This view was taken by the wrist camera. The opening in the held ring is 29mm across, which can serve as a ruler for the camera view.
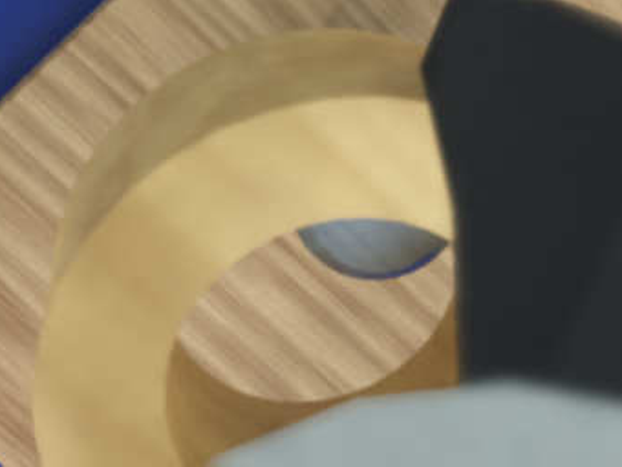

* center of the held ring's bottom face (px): (314, 269)
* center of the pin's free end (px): (380, 208)
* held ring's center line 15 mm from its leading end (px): (341, 367)
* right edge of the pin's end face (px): (449, 195)
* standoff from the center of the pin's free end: 6 mm
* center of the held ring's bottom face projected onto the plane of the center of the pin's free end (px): (311, 241)
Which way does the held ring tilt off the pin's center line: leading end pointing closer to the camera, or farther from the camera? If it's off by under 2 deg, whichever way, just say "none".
closer
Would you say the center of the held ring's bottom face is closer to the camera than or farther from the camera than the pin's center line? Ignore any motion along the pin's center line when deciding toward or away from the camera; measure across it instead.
farther
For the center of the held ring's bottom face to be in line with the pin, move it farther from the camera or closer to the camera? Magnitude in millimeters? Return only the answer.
closer, 2 mm
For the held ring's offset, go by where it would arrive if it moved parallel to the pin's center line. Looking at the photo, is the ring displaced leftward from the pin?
Yes
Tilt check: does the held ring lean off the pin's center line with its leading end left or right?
left
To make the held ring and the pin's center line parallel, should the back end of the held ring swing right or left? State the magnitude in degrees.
left, 5 deg
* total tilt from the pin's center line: 6 deg
